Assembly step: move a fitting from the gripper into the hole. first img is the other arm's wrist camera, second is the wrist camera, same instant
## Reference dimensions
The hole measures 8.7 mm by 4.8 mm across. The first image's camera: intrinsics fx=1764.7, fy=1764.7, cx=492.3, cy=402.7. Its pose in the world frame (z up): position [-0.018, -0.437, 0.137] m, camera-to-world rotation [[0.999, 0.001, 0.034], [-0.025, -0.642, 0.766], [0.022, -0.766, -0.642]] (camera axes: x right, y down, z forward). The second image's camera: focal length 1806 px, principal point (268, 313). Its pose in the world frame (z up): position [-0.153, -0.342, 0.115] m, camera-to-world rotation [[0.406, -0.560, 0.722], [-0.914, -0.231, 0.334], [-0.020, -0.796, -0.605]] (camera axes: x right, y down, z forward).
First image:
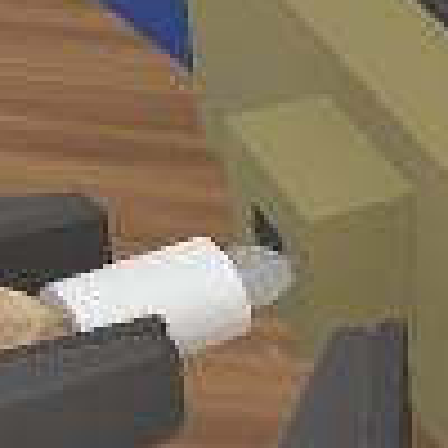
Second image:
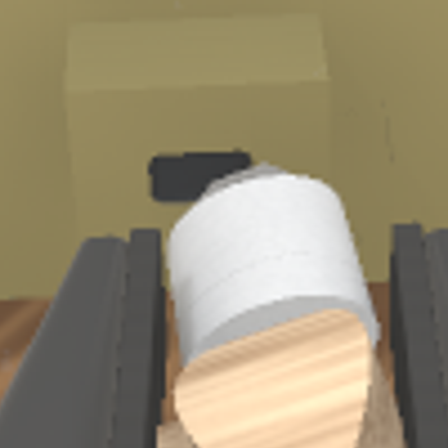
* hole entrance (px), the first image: (269, 240)
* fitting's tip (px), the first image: (280, 265)
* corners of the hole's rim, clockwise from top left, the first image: (252, 201), (284, 242), (286, 280), (254, 238)
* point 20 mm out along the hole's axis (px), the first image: (87, 290)
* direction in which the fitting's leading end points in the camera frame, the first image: [0.84, -0.34, 0.43]
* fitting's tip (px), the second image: (244, 185)
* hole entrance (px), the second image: (201, 177)
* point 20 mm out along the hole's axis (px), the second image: (207, 317)
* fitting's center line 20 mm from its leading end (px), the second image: (274, 324)
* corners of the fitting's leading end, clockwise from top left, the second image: (209, 182), (269, 161), (279, 187), (220, 208)
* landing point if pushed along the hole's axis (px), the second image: (244, 182)
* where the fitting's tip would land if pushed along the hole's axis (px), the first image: (283, 264)
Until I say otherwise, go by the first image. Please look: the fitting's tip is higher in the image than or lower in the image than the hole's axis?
lower
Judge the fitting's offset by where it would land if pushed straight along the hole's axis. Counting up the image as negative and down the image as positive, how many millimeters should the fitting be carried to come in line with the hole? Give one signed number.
-2.8 mm
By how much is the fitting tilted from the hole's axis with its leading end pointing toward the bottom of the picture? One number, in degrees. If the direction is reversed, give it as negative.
-3
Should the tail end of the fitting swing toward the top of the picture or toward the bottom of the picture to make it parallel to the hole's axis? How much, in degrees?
3° up
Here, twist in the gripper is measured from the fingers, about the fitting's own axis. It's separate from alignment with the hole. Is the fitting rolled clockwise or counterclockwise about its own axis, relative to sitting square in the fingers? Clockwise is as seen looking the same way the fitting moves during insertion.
counterclockwise
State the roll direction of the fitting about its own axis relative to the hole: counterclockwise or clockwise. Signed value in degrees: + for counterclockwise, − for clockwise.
17
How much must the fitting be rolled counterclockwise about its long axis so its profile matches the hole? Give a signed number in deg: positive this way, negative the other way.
-17
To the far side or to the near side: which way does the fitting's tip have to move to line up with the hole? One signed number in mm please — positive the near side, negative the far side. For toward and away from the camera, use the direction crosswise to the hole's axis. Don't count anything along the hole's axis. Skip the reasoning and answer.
-2.5
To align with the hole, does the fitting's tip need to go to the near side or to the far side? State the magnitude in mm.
2.5 mm to the far side
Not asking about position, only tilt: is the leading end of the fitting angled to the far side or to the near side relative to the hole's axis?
far side
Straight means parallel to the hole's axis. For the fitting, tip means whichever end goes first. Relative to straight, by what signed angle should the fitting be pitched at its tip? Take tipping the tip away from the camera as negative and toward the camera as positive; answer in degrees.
+3°
